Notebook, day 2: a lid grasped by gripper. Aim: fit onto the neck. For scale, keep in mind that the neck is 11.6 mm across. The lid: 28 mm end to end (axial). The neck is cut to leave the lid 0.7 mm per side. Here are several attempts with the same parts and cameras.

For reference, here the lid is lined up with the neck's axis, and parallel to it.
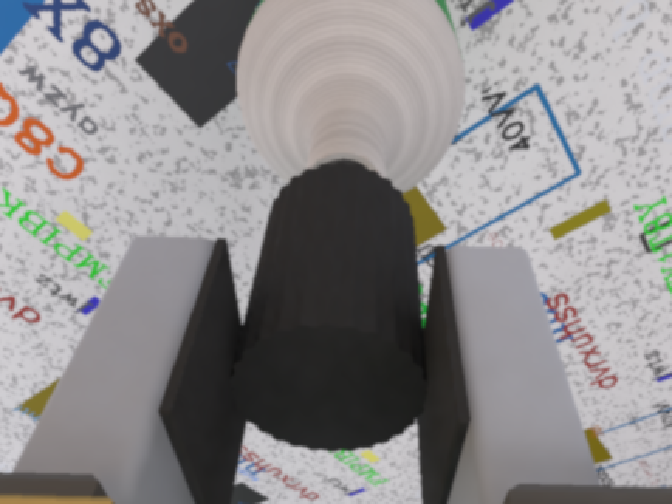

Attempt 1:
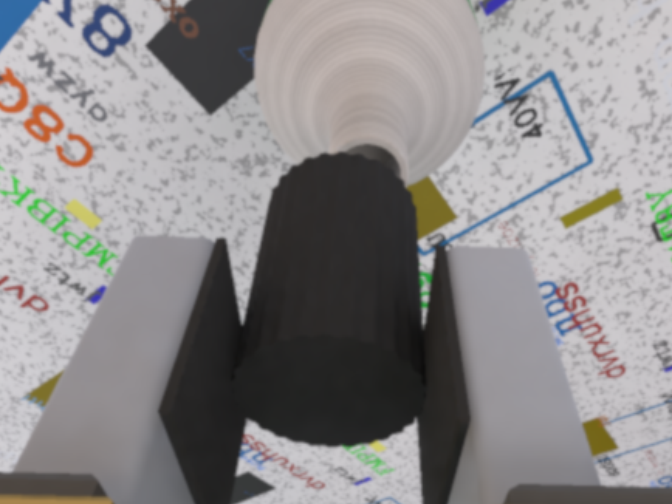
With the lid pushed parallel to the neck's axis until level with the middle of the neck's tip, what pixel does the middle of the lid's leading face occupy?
(346, 174)

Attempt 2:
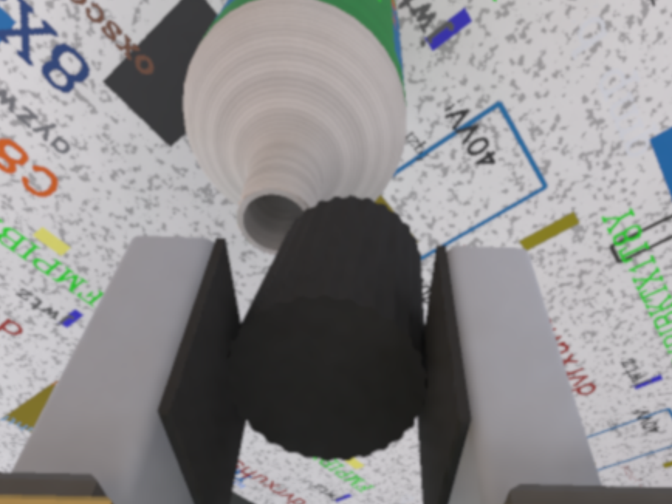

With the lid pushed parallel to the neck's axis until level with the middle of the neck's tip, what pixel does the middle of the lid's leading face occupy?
(353, 223)
